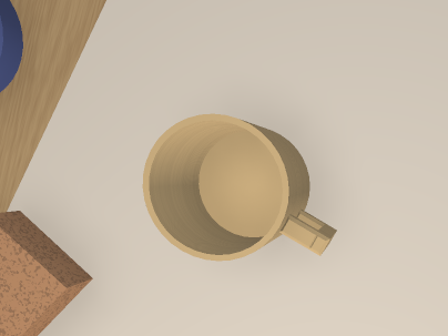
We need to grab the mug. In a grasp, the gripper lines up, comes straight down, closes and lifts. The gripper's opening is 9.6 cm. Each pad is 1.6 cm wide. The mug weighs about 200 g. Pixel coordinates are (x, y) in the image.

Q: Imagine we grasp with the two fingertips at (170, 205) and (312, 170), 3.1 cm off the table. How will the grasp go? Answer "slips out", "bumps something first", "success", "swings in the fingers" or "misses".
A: success
